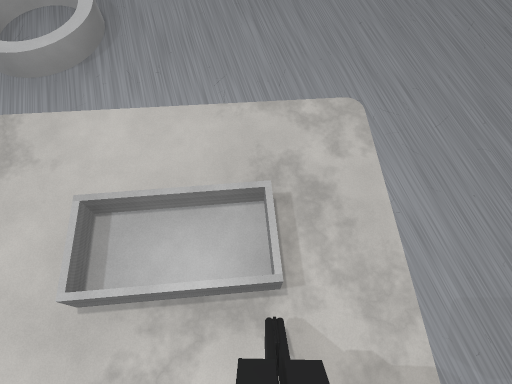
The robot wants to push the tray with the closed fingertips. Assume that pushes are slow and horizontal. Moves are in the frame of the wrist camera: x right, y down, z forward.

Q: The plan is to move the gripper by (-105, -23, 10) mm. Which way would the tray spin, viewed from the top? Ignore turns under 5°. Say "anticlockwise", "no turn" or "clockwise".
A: clockwise

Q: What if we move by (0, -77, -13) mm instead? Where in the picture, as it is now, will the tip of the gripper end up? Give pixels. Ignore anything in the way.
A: (275, 175)

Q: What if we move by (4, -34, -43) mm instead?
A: (292, 288)

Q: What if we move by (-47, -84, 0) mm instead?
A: (179, 162)

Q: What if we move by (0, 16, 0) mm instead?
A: (274, 363)

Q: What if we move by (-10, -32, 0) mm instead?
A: (254, 267)
